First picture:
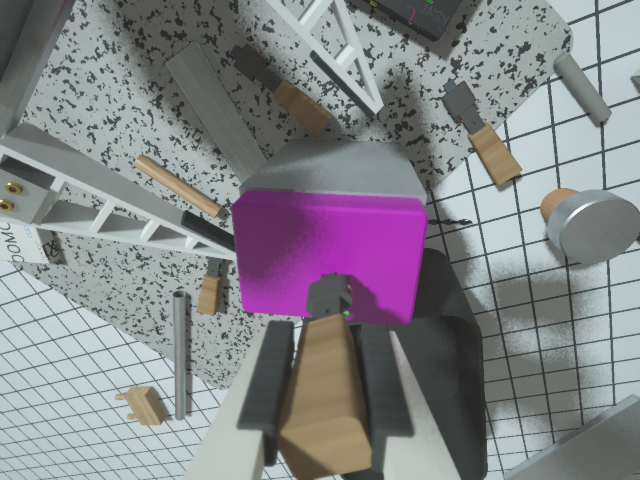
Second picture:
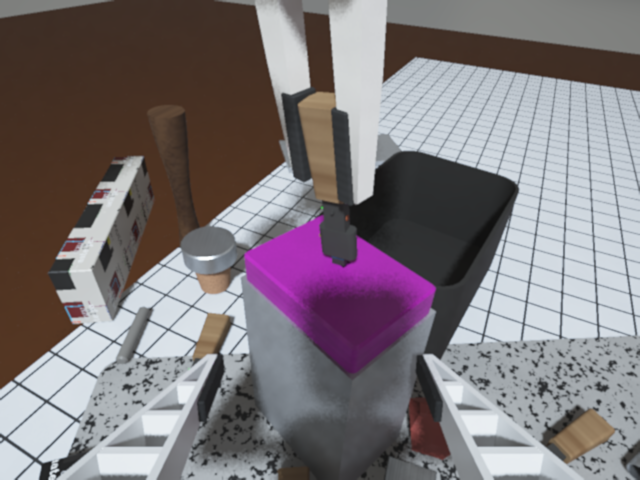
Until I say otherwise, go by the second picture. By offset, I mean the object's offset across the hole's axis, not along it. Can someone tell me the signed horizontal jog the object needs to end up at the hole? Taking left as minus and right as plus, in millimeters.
+1 mm

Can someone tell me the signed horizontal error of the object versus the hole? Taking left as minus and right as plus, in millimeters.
-1 mm

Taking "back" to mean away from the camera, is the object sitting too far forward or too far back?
too far forward

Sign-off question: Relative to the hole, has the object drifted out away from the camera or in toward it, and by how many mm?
In toward the camera, 1 mm

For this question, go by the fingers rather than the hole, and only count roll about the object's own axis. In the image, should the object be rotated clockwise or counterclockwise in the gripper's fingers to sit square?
clockwise

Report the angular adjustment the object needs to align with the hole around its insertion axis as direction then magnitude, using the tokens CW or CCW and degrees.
CW 21

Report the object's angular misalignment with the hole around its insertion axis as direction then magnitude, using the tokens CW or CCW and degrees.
CCW 21

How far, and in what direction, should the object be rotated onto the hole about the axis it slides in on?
21 degrees clockwise

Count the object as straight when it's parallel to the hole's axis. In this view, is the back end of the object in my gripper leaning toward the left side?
Yes
